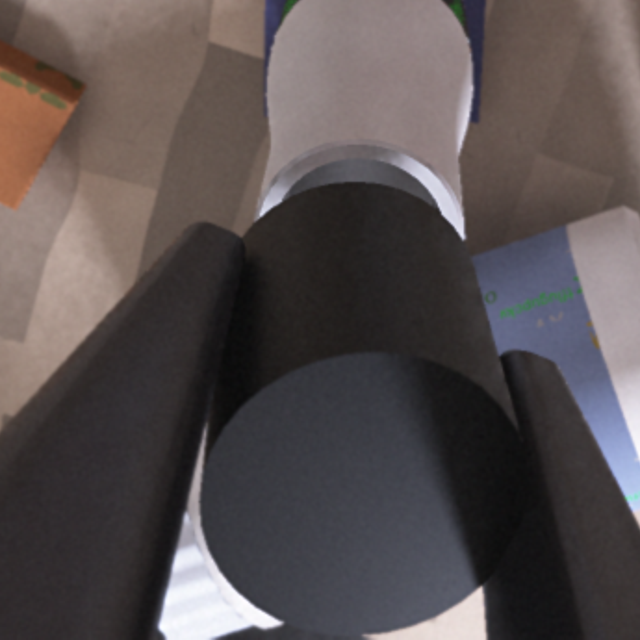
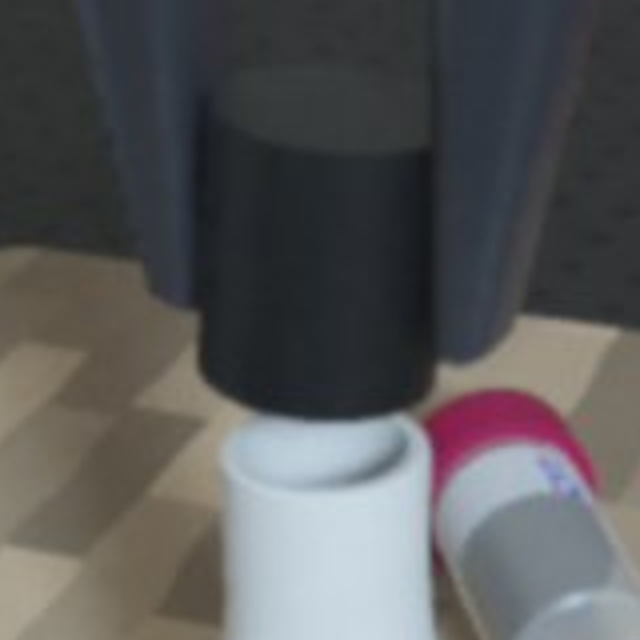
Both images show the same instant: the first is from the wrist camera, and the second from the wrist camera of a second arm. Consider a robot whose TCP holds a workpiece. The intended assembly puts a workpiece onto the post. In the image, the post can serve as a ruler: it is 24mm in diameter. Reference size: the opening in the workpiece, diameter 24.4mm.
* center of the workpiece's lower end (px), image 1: x=349, y=298
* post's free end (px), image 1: x=358, y=237
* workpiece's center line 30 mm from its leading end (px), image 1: x=365, y=489
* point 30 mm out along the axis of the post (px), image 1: x=346, y=405
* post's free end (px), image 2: x=324, y=445
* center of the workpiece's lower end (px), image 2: x=316, y=370
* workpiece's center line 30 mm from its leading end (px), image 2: x=336, y=117
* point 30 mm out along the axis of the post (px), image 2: x=319, y=202
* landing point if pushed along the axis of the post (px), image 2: x=318, y=450
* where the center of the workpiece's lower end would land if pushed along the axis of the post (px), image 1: x=353, y=248
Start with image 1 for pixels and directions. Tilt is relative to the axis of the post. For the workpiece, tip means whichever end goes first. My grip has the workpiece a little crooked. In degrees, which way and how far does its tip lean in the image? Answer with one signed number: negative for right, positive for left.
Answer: 5°
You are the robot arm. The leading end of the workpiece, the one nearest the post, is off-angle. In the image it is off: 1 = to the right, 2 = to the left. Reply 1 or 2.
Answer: 2
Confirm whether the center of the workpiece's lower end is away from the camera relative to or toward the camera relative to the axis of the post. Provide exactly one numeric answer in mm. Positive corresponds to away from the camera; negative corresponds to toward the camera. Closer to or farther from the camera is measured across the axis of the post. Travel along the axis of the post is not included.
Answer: 1.4
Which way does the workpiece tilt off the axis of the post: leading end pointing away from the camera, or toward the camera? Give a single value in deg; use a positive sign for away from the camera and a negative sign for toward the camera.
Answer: 2
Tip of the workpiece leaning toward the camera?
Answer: No
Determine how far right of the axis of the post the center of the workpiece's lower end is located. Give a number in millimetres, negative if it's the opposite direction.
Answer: -0.5
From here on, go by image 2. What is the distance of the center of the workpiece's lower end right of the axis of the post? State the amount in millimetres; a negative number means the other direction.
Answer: -0.7
